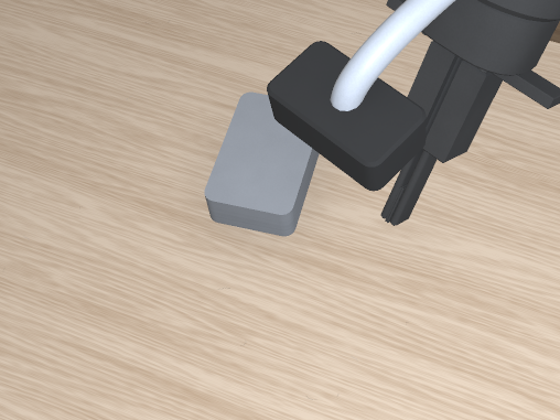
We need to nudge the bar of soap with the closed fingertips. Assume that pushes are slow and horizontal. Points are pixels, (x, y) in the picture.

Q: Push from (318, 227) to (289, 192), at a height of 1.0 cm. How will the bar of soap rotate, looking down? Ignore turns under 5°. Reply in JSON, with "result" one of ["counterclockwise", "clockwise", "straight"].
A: {"result": "clockwise"}
